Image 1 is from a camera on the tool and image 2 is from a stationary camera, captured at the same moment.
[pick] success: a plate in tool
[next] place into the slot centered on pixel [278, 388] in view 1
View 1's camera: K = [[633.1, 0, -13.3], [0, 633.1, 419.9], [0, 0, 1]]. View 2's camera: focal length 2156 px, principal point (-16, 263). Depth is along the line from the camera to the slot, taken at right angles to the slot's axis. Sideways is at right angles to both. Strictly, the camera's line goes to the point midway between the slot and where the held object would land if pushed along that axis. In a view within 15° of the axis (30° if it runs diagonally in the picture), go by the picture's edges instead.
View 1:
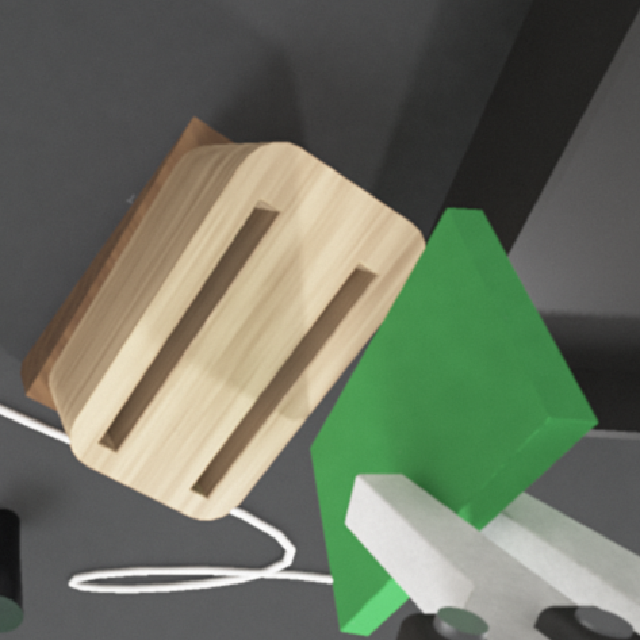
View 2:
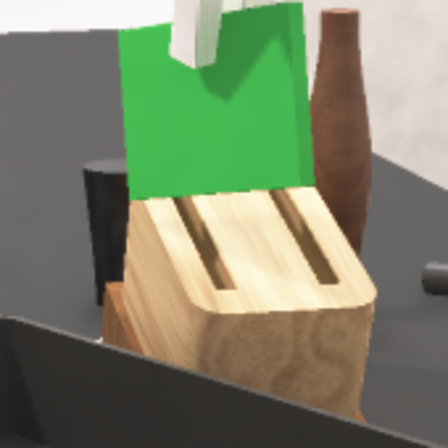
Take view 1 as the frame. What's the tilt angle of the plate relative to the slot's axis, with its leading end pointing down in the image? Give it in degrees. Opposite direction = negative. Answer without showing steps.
-30
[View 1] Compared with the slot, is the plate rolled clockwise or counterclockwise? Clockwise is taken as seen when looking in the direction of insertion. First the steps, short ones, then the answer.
Across its leading end, its midline runs from (365, 350) to (393, 352)
Matched to the slot, that would run from (369, 345) to (388, 357)
So it's rolled about 29° counterclockwise
So: counterclockwise
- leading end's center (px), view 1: (379, 351)
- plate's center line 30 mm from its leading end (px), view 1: (412, 465)
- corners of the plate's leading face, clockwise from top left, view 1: (447, 207), (481, 209), (333, 450), (310, 447)
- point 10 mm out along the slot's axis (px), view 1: (298, 403)
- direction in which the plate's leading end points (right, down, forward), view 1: [0.19, -0.75, 0.63]
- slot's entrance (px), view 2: (196, 227)
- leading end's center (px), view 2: (218, 194)
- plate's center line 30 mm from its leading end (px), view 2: (210, 82)
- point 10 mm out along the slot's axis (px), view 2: (199, 196)
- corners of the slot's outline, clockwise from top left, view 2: (159, 171), (178, 171), (237, 288), (216, 289)
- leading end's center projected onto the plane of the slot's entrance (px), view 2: (211, 259)
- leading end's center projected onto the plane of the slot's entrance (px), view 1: (327, 327)
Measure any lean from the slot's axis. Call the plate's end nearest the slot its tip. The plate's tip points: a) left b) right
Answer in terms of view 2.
b
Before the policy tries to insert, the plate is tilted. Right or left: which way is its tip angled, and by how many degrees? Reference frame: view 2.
Right, 10 degrees
